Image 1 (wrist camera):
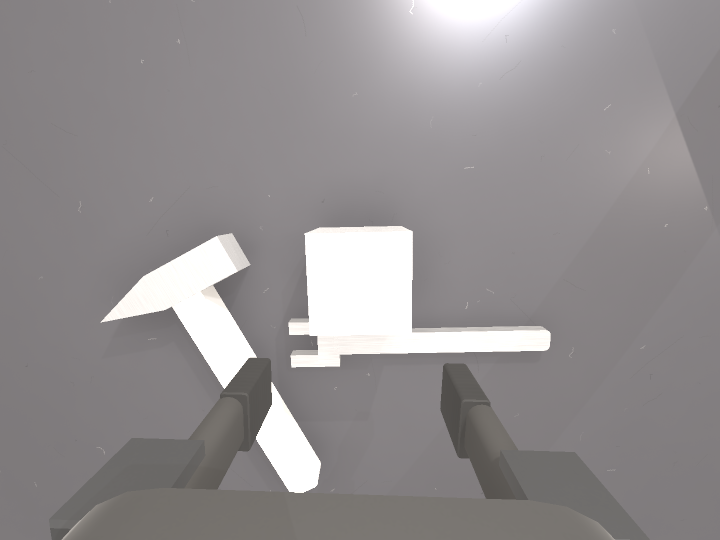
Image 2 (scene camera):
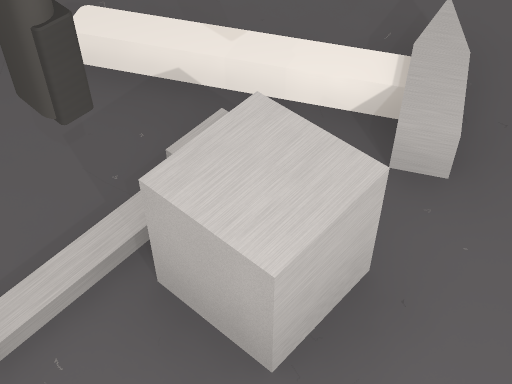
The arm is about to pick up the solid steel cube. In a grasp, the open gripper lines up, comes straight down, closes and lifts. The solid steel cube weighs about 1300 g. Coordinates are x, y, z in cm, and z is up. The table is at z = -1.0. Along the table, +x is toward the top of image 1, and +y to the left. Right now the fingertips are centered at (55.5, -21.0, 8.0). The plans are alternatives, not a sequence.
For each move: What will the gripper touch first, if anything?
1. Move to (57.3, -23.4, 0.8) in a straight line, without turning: The solid steel cube
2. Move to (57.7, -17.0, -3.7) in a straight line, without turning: The solid steel cube
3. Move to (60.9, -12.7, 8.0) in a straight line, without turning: Nothing
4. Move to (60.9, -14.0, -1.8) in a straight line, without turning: The solid steel cube
